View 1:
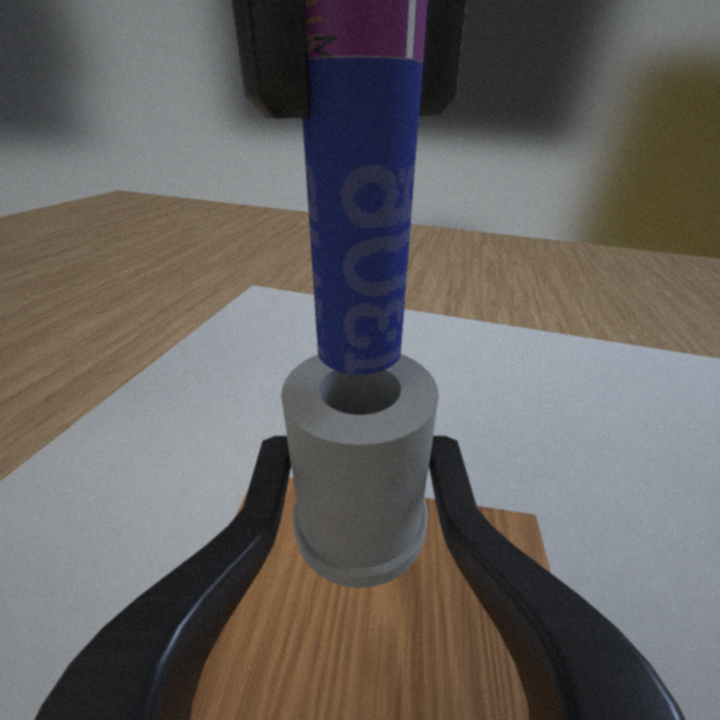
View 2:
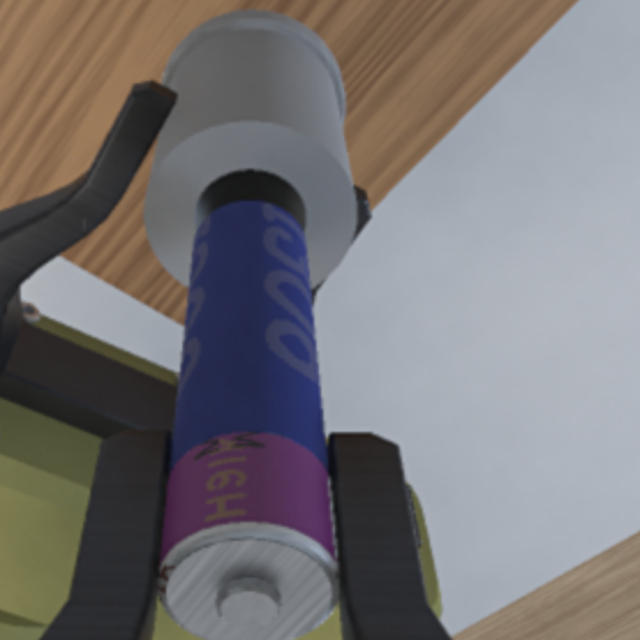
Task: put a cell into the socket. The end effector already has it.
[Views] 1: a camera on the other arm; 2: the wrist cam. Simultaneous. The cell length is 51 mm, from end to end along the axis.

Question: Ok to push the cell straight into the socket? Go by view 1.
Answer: Yes. It's lined up and straight, so slide it straight in.

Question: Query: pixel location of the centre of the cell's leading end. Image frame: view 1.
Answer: [359, 352]

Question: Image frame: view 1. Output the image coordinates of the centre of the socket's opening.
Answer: [359, 387]

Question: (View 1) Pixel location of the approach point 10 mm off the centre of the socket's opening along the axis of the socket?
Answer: [359, 340]

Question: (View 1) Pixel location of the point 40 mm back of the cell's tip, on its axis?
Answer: [360, 58]

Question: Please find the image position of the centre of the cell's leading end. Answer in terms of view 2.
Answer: [249, 248]

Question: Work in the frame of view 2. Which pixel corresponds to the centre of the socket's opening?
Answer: [250, 219]

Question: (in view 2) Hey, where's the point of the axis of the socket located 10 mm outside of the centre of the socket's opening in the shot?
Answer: [249, 260]

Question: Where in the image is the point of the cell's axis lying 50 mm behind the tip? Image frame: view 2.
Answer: [248, 595]

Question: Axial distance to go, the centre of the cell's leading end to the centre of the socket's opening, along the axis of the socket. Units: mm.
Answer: 8 mm

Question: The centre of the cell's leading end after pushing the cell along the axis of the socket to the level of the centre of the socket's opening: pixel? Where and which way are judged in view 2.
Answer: [250, 217]

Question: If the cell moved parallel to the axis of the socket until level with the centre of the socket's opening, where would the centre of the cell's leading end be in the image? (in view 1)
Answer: [359, 386]
